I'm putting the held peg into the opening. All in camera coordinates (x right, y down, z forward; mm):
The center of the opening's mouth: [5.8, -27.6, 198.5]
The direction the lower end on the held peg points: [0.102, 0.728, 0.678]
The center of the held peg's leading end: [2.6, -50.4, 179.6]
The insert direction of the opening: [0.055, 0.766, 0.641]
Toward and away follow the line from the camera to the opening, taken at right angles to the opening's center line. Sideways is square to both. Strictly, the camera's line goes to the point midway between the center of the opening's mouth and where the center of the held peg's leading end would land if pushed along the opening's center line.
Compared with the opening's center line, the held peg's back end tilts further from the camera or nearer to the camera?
nearer
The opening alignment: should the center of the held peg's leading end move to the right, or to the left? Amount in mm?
right, 1.5 mm
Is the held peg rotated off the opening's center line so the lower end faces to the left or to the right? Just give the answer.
right
